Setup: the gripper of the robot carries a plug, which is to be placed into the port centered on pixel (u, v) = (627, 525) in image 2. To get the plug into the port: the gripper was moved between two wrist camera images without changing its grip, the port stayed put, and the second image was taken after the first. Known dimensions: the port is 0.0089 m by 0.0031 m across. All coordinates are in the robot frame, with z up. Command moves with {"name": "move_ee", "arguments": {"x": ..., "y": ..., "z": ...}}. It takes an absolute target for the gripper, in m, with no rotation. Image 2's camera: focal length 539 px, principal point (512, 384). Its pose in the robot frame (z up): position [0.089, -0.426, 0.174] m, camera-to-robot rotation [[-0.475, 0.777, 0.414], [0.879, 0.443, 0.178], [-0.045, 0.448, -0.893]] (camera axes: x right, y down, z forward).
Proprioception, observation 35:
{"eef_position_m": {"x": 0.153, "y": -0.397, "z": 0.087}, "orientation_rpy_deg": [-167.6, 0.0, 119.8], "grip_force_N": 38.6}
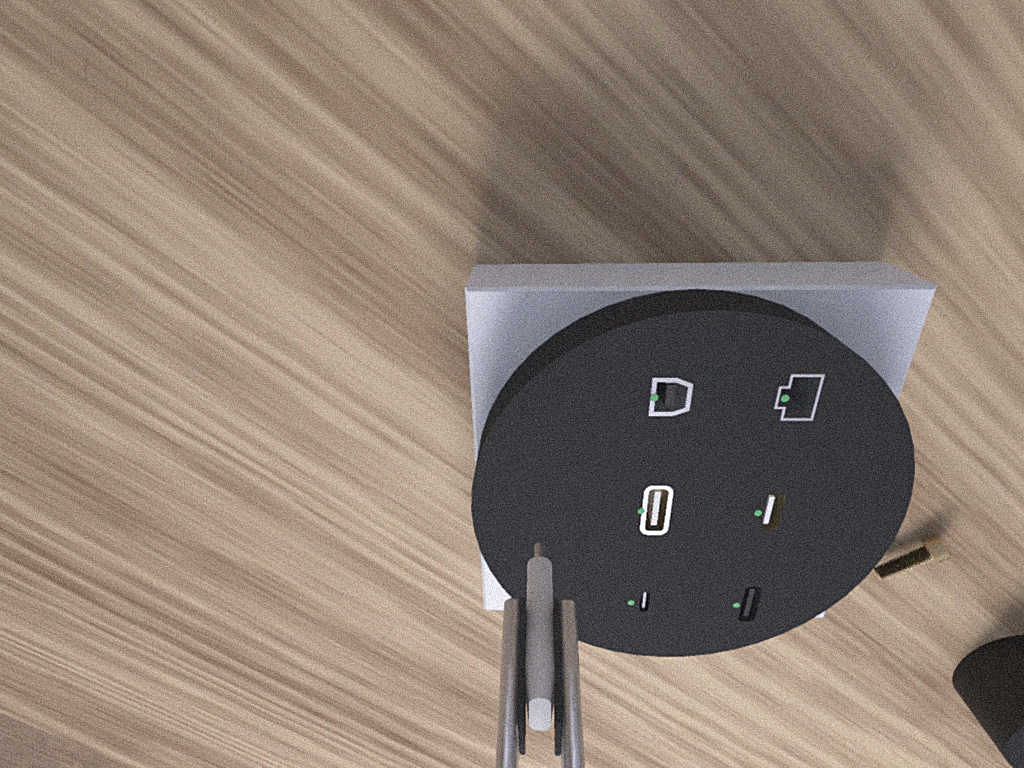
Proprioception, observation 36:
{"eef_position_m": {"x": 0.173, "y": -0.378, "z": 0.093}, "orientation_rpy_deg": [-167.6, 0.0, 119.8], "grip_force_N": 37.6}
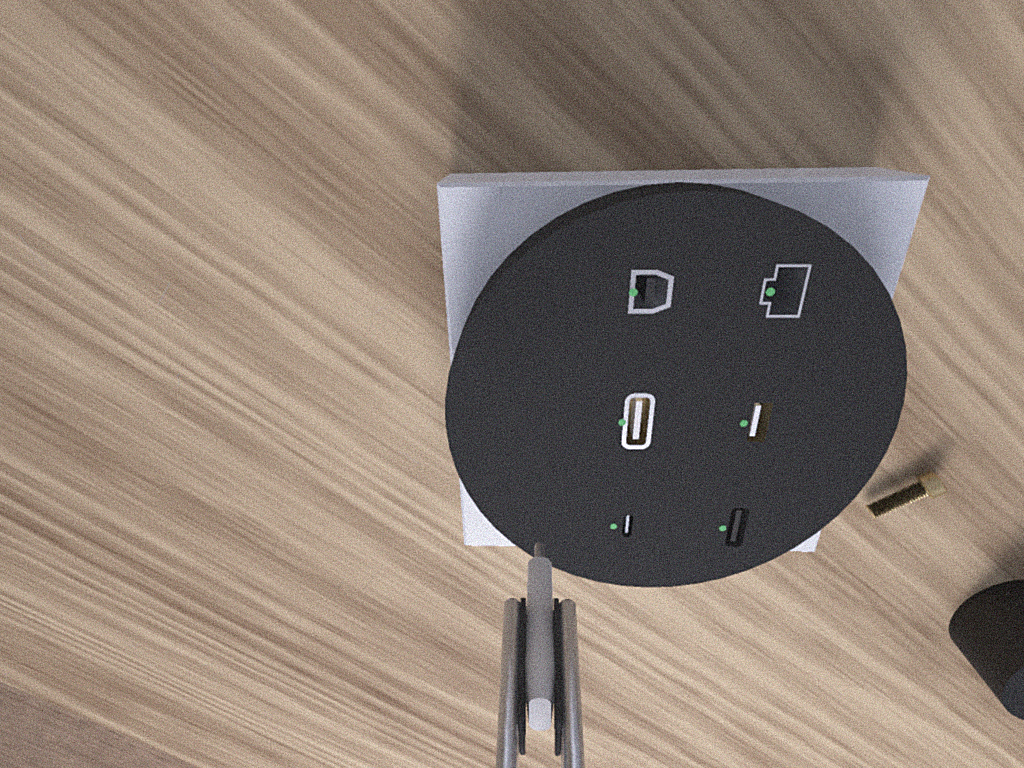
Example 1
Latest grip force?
37.6 N

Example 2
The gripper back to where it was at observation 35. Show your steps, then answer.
Now at {"x": 0.173, "y": -0.378, "z": 0.093}
Move by {"x": -0.020, "y": -0.019, "z": -0.006}
x: 0.173 - 0.020 = 0.153
y: -0.378 - 0.019 = -0.397
z: 0.093 - 0.006 = 0.087
Answer: {"name": "move_ee", "arguments": {"x": 0.153, "y": -0.397, "z": 0.087}}
